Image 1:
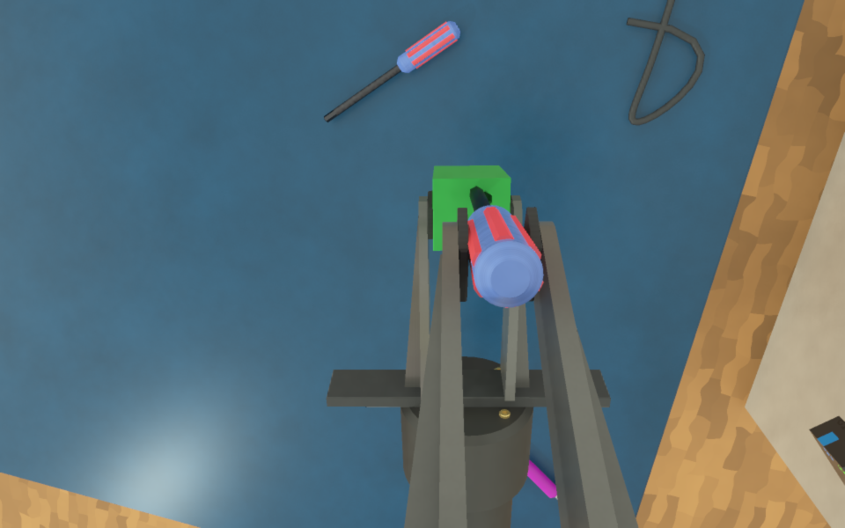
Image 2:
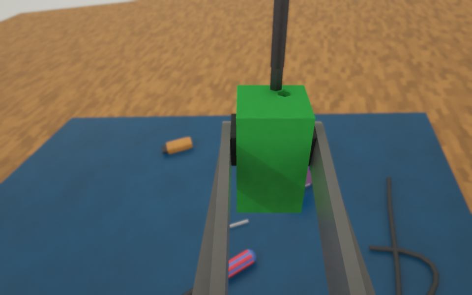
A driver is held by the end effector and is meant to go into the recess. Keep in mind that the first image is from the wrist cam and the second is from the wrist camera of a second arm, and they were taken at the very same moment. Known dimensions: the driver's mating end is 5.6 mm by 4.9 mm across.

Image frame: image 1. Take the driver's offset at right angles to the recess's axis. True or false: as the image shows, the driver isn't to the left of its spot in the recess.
False

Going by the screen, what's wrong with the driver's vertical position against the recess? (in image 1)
It's high

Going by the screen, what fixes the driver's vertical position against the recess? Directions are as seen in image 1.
Bring it lower
